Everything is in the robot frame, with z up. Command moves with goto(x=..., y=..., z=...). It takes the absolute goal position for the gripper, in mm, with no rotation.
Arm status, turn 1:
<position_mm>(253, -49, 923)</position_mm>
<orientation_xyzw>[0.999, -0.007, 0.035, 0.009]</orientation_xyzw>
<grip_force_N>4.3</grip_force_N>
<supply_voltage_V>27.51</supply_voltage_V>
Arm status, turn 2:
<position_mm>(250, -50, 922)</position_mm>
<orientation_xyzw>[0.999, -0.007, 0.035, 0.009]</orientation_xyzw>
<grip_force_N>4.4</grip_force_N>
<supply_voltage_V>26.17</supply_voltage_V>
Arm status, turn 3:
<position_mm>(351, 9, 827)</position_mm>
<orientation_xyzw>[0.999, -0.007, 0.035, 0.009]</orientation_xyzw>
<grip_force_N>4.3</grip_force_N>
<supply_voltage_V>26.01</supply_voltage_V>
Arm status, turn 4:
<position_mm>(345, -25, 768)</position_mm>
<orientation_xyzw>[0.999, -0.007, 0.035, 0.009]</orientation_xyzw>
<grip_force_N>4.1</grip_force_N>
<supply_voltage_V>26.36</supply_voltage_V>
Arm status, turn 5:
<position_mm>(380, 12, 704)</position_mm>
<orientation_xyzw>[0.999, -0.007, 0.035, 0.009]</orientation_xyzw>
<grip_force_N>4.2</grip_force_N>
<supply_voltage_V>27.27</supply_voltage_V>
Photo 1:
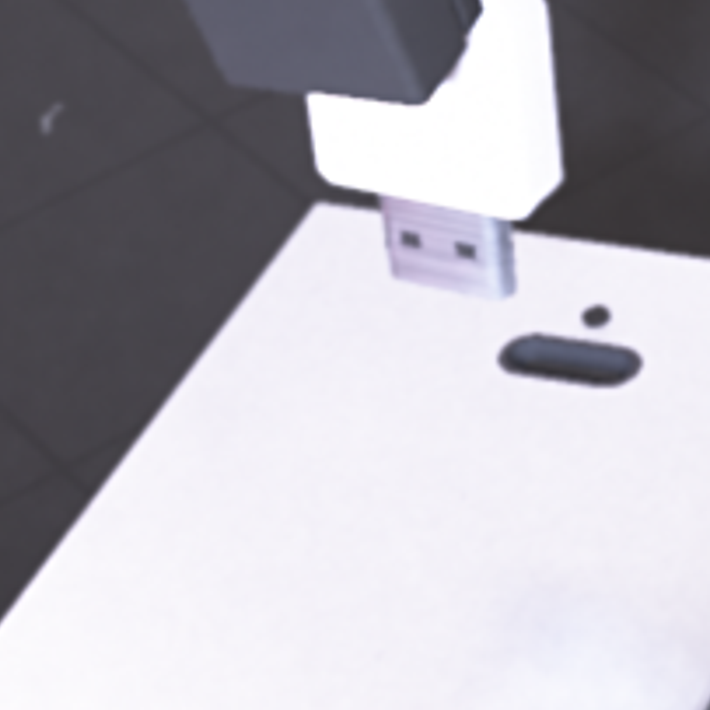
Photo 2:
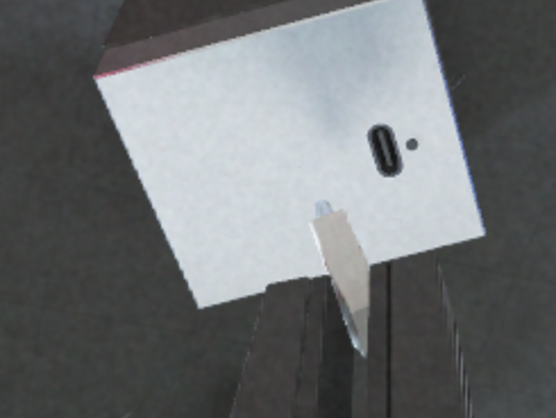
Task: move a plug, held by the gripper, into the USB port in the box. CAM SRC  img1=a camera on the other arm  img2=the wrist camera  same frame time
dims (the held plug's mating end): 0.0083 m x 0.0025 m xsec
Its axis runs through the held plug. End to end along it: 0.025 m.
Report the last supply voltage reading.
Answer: 27.27 V
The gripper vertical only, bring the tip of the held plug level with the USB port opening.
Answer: goto(x=380, y=12, z=689)
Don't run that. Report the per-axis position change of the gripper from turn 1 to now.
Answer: (127, 61, -219)
